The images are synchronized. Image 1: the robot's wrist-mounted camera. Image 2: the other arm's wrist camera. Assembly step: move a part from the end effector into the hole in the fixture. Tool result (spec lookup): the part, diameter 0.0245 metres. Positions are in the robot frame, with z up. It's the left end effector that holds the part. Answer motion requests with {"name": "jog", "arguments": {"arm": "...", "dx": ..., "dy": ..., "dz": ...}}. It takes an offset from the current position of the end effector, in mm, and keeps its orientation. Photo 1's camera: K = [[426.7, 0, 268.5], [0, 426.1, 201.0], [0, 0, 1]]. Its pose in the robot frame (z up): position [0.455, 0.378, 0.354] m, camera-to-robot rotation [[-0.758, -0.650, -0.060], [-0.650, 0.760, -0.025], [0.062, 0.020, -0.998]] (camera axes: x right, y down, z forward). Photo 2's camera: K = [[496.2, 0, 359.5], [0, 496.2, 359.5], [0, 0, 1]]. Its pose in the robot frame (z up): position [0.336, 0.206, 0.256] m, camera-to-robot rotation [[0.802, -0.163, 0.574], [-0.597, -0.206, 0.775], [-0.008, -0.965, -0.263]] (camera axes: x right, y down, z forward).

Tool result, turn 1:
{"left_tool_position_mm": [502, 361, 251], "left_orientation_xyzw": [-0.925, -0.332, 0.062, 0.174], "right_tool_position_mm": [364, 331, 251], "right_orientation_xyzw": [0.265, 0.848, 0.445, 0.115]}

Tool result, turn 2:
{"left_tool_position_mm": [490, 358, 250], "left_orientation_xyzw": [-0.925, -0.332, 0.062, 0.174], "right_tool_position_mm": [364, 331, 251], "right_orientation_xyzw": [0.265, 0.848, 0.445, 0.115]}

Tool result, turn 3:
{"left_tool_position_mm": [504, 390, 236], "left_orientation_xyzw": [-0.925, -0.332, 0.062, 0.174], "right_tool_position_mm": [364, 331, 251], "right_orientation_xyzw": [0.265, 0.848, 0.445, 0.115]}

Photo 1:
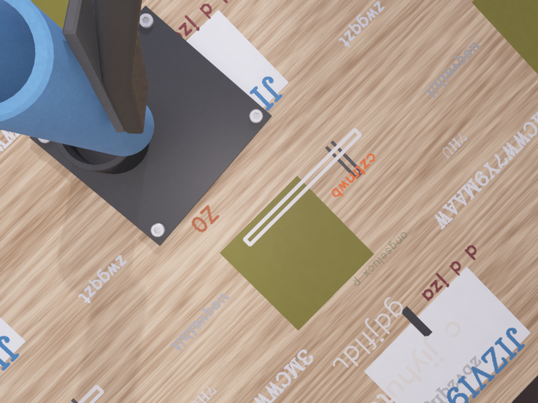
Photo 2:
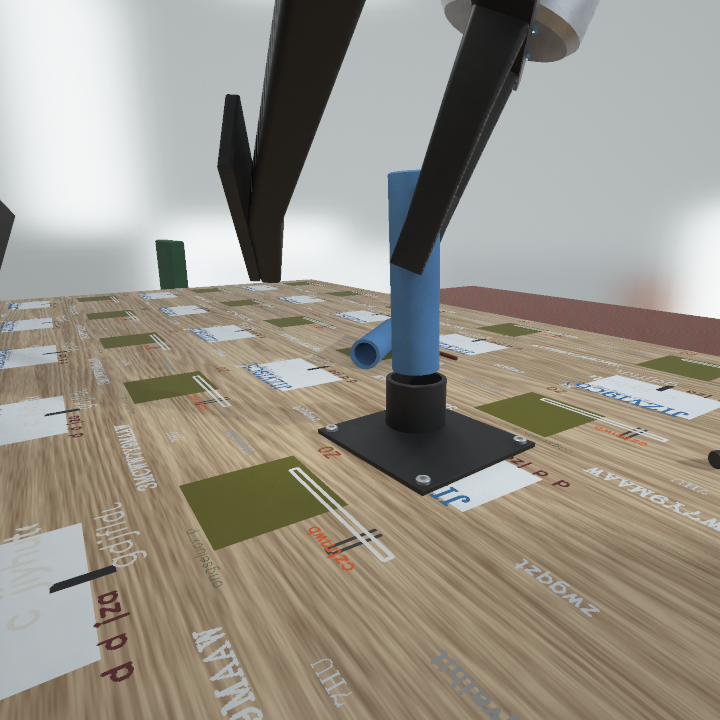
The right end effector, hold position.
{"name": "jog", "arguments": {"arm": "right", "dx": 0, "dy": 0, "dz": 0}}
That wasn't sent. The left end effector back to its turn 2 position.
{"name": "jog", "arguments": {"arm": "left", "dx": -14, "dy": -32, "dz": 14}}
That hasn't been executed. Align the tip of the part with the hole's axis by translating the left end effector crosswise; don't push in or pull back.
{"name": "jog", "arguments": {"arm": "left", "dx": 10, "dy": 10, "dz": 0}}
